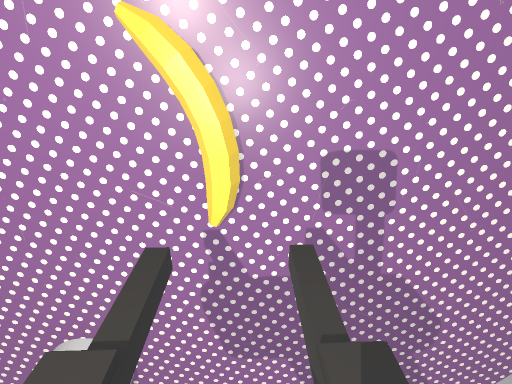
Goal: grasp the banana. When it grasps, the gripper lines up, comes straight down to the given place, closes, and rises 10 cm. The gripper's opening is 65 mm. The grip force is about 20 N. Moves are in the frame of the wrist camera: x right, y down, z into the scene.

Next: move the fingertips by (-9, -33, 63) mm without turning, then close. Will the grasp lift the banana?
Yes

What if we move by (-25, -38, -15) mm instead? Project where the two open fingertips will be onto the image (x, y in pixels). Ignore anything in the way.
(112, 187) and (242, 185)

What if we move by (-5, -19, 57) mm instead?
(189, 212) and (273, 211)

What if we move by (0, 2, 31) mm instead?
(186, 248) and (283, 246)

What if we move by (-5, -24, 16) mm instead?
(172, 210) and (277, 208)

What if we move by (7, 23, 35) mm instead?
(197, 277) and (292, 275)

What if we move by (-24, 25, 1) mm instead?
(128, 301) and (245, 298)

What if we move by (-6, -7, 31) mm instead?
(177, 234) and (274, 232)
